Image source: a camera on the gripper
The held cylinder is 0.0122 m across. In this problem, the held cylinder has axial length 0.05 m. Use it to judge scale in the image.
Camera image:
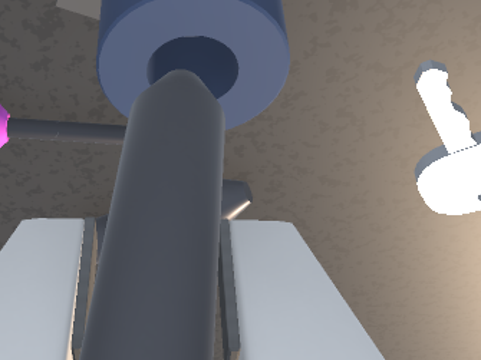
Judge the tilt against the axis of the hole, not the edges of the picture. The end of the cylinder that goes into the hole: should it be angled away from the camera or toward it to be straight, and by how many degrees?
Toward the camera, 7.7°
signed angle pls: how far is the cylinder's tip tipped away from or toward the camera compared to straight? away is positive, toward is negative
+7.7°
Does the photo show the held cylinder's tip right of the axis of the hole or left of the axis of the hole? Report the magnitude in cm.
0.2 cm left
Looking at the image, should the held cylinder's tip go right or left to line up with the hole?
right
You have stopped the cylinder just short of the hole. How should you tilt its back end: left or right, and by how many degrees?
Right, 4.9°
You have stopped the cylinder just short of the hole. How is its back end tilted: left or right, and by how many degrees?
Left, 4.9°
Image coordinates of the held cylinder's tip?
(181, 87)
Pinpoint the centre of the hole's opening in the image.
(192, 72)
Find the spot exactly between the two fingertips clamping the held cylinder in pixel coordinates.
(156, 231)
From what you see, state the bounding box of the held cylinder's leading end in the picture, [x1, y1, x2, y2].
[160, 69, 202, 103]
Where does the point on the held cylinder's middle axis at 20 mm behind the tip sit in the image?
(168, 192)
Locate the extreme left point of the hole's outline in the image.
(146, 74)
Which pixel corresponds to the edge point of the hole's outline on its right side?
(238, 70)
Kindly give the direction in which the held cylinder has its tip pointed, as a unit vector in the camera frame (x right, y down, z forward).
[0.11, -0.73, 0.68]
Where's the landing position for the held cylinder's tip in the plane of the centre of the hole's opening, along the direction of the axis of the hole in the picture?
(181, 68)
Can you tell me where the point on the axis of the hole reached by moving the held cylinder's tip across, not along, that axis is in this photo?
(193, 91)
